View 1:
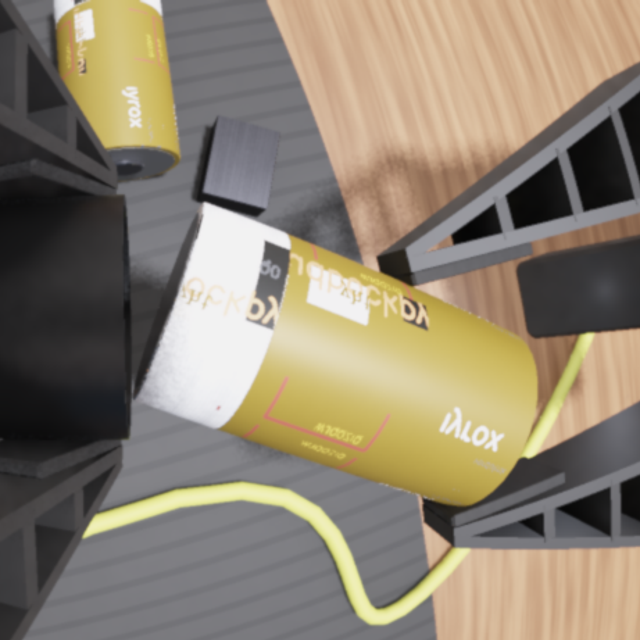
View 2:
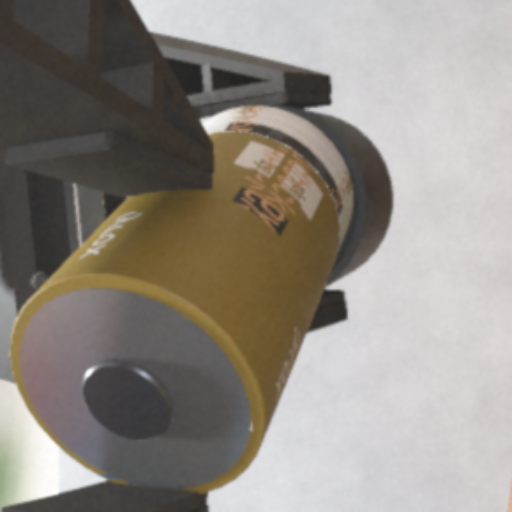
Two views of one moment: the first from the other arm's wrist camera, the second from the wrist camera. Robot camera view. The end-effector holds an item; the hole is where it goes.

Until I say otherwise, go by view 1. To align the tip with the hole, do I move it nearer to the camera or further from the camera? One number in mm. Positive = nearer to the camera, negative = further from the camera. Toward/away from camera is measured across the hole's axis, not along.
+1.4
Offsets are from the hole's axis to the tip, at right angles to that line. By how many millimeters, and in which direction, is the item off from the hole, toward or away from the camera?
1.4 mm away from the camera
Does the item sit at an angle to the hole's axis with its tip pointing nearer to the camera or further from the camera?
Nearer
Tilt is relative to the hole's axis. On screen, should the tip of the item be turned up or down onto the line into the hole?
down
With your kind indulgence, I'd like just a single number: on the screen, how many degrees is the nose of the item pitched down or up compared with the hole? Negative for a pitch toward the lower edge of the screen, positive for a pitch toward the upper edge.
+21°
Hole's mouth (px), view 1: x=128, y=317
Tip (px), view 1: x=166, y=300
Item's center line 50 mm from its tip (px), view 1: x=431, y=400
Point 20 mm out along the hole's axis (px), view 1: x=255, y=314
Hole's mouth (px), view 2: x=268, y=204
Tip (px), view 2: x=263, y=192
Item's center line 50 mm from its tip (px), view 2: x=163, y=345
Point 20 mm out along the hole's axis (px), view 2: x=227, y=211
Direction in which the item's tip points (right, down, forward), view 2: [0.35, -0.55, 0.76]
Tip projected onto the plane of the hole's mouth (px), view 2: x=274, y=190
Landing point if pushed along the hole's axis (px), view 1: x=128, y=301
